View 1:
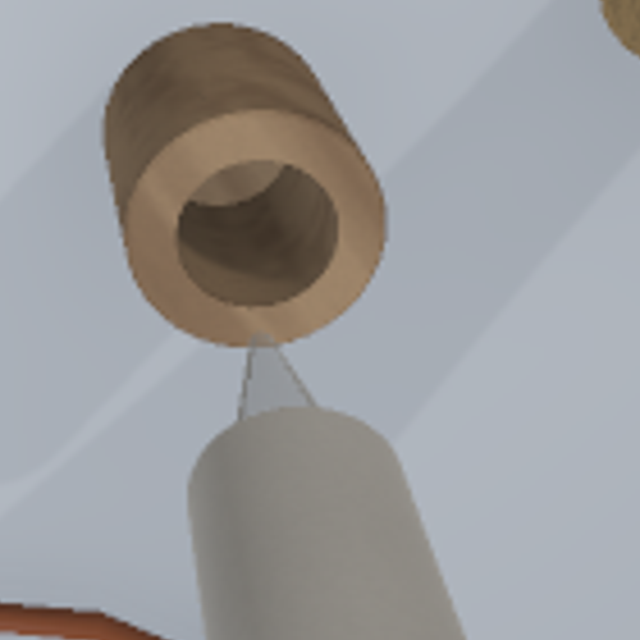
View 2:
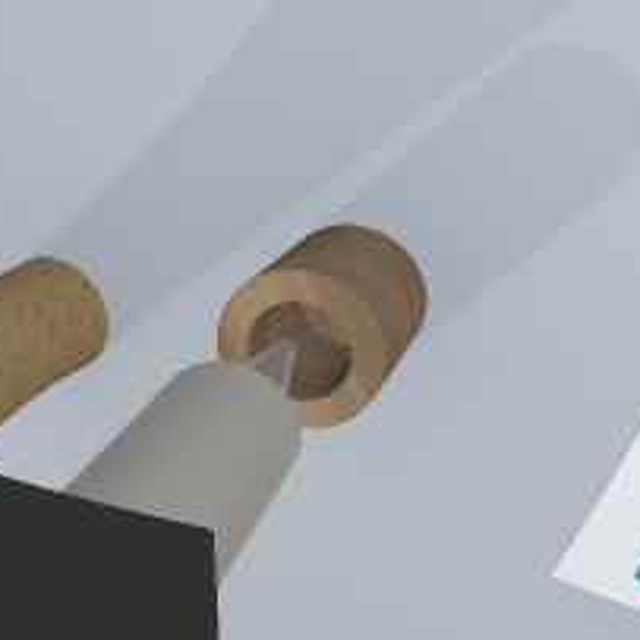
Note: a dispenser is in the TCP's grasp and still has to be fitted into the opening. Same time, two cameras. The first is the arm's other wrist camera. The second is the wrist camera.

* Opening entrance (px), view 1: (258, 235)
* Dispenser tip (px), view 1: (261, 342)
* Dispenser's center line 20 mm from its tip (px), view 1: (289, 464)
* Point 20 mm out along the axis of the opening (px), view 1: (301, 339)
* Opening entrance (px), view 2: (298, 352)
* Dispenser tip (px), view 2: (287, 346)
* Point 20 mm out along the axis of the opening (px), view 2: (245, 406)
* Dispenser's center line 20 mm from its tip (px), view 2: (241, 409)
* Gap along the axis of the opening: 11 mm
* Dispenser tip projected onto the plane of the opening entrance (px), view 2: (313, 320)
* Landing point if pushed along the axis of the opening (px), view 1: (241, 287)
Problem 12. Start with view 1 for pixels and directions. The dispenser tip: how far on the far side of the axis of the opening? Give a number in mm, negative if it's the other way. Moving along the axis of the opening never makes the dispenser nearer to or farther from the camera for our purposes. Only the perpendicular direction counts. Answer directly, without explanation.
5
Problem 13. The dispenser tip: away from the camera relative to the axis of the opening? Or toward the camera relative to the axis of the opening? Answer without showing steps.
Away
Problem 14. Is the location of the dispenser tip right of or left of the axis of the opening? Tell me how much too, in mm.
Left, 3 mm
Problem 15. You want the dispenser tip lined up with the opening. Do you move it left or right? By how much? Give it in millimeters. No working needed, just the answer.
Right, 3 mm
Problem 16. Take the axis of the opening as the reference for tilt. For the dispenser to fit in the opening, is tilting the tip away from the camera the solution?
No
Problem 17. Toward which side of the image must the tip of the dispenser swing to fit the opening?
Left
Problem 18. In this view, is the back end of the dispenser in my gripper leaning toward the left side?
Yes
